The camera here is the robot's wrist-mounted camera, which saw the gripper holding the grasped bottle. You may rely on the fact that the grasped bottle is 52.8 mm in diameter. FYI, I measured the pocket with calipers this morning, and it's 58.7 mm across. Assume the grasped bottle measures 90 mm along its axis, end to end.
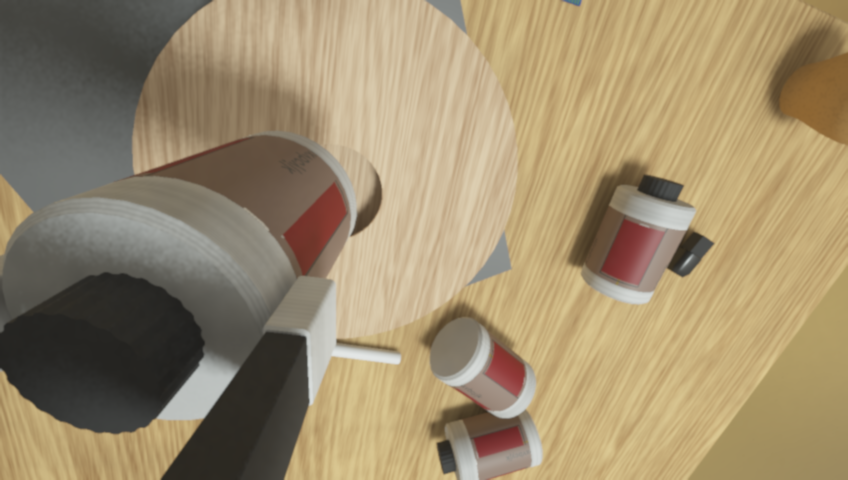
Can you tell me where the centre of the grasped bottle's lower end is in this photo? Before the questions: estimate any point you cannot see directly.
(289, 200)
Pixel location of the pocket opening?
(332, 194)
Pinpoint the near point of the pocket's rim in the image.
(339, 144)
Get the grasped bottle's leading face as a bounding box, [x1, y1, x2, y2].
[226, 135, 352, 256]
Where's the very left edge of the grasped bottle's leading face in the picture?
(225, 185)
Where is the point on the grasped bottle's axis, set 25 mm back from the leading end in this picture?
(259, 226)
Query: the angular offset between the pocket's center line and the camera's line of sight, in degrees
18
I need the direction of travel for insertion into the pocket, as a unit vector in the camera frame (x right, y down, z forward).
[-0.22, -0.42, 0.88]
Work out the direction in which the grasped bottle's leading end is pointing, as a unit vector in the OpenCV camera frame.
[0.05, -0.42, 0.91]
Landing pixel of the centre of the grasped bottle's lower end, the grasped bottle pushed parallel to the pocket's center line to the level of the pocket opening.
(302, 159)
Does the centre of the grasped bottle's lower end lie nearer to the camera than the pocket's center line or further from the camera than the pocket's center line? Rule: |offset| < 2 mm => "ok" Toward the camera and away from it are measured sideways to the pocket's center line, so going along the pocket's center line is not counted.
Nearer
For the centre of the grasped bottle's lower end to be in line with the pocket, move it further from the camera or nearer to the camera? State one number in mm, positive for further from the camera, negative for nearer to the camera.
18
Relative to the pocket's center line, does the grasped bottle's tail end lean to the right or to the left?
Left
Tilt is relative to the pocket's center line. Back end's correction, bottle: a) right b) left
a
